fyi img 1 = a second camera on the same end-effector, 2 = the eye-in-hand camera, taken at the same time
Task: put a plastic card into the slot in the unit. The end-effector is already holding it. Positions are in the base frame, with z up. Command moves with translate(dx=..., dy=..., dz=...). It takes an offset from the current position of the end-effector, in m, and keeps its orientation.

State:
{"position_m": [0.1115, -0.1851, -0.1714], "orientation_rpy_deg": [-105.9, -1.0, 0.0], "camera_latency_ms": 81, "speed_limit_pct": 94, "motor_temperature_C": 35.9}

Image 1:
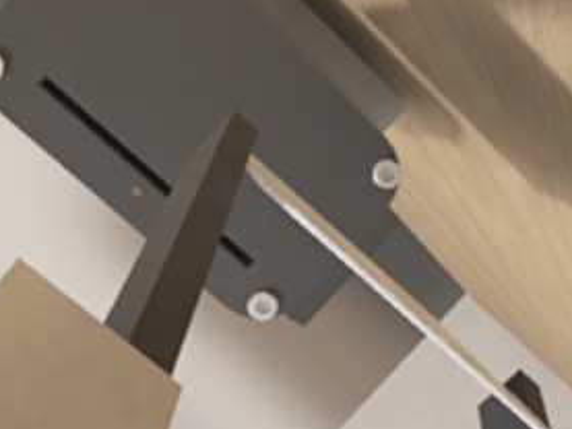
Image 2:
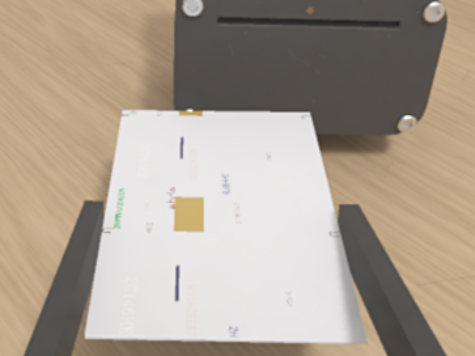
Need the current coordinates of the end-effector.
[0.1115, -0.1851, -0.1714]
